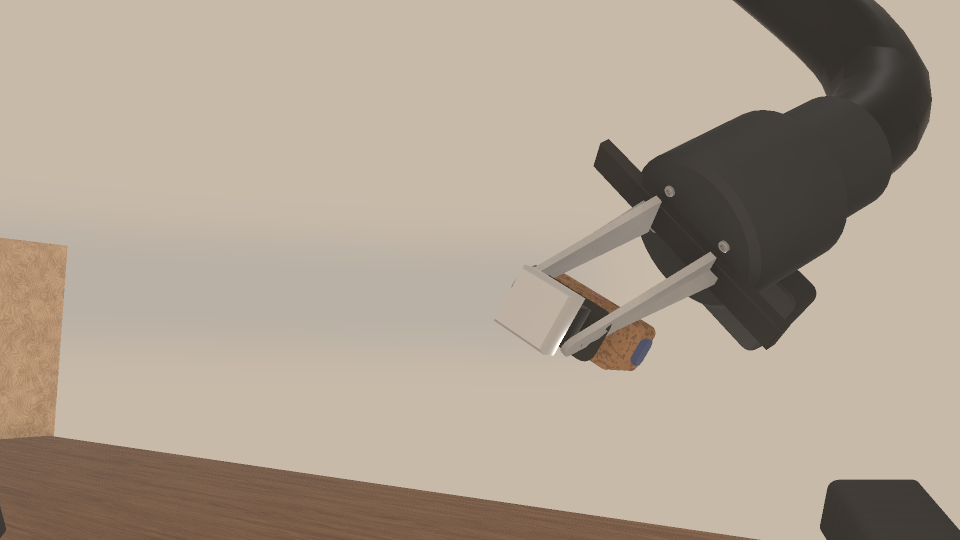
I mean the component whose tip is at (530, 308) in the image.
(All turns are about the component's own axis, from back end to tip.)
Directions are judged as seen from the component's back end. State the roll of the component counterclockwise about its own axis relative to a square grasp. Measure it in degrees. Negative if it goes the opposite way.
-18
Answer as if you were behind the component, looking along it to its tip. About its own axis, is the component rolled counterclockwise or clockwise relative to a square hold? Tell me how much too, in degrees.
Clockwise, 18°
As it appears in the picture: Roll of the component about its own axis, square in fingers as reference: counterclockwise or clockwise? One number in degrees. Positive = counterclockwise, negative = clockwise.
18
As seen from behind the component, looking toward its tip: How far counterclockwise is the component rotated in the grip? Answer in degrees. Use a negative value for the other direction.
-18
